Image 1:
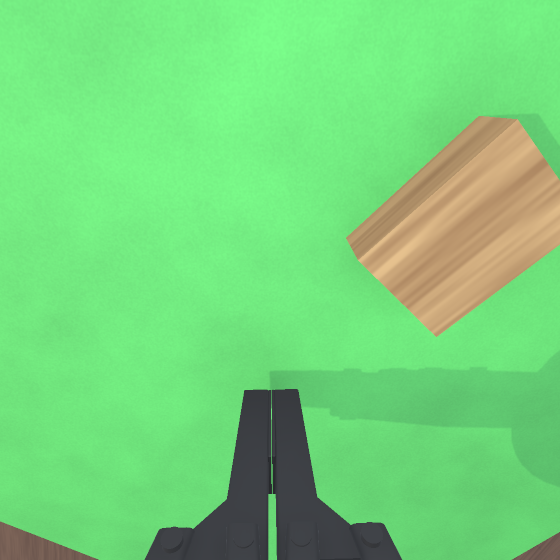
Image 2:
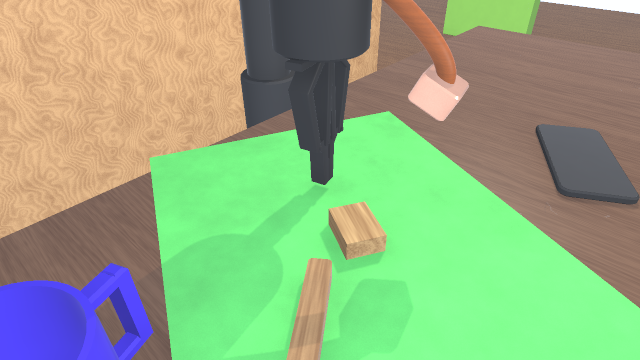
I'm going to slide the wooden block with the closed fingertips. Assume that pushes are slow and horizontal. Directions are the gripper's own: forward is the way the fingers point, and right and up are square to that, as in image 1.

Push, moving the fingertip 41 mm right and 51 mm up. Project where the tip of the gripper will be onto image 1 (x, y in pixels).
(414, 265)

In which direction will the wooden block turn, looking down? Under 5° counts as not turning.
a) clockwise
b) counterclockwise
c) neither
c

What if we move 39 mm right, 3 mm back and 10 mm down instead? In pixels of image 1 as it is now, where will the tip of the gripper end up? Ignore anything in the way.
(385, 432)
